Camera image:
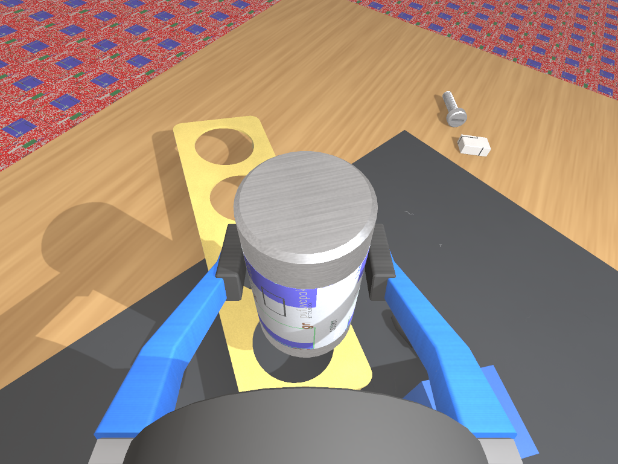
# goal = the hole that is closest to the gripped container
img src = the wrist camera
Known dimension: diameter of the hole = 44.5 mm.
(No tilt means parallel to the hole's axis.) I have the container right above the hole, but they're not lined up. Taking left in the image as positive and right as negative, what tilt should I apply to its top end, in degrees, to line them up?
-6°

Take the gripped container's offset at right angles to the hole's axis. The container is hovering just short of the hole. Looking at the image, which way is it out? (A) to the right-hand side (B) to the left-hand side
A

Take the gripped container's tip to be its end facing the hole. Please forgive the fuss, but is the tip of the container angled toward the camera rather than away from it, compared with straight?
No
